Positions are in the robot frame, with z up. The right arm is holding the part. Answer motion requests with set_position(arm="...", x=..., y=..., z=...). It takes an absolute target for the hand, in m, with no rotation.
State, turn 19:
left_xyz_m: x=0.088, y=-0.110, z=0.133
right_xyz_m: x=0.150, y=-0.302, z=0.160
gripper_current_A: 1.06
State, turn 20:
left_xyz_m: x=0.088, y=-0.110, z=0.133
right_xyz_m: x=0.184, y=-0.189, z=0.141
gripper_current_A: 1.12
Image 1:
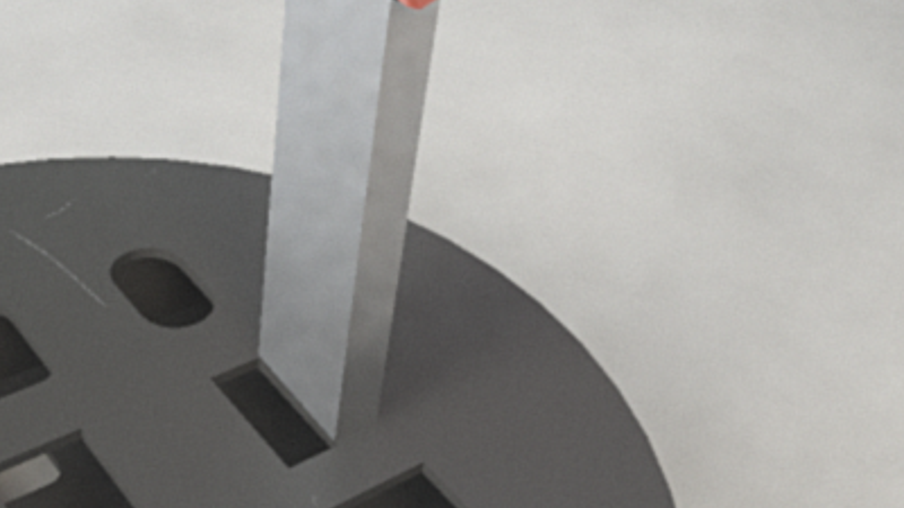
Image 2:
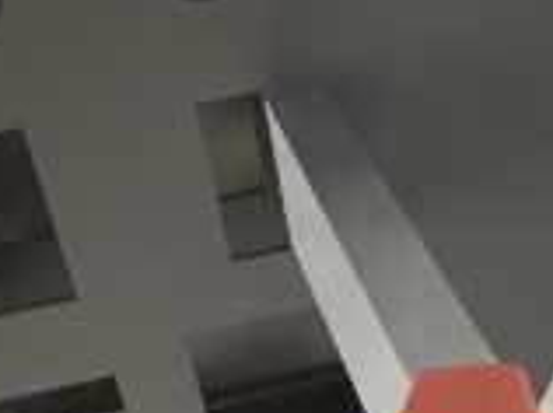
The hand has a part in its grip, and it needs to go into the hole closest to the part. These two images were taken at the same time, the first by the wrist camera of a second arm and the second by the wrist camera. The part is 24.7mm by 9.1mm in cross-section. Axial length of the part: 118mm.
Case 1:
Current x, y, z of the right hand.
x=0.184, y=-0.189, z=0.141
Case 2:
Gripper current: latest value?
1.12 A
